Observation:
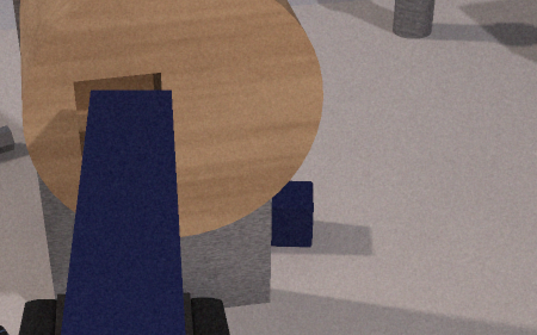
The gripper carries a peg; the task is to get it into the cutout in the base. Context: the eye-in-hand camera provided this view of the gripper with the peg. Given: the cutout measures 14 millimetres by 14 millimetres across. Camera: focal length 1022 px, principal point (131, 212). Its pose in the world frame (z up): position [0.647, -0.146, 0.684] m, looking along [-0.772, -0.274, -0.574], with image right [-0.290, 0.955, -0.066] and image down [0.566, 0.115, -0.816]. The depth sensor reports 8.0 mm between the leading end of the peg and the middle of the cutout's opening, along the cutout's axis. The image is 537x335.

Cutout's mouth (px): (120, 115)
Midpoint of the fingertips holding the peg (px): (124, 324)
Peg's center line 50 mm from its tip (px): (125, 311)
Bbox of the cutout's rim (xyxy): [73, 72, 165, 156]
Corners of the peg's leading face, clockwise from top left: (93, 91), (168, 91), (167, 159), (95, 159)
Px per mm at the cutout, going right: 6.1
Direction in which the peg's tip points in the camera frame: [0.01, -0.49, 0.87]
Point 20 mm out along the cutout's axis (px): (132, 182)
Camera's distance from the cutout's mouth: 16.7 cm

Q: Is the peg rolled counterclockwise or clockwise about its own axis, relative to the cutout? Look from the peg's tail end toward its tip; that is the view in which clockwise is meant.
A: Clockwise

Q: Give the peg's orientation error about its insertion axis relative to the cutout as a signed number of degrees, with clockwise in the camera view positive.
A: 4°

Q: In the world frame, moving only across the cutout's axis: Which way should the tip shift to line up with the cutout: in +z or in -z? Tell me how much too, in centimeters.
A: -z, 0.25 cm

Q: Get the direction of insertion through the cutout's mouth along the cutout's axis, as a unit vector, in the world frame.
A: [-0.92, -0.38, 0.00]

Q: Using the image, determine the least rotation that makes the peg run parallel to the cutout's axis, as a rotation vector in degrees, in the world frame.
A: [-2, 5, 6]

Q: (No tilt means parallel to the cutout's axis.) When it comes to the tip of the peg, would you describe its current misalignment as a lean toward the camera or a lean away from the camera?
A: Away

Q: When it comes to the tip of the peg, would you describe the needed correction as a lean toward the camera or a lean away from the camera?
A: Toward

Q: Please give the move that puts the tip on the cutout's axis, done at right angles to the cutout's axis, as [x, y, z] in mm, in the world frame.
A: [0.4, -1.1, -2.5]

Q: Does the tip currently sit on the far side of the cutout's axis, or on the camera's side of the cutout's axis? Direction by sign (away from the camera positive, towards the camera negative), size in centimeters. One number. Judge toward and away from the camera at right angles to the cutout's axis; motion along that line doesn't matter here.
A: -0.24
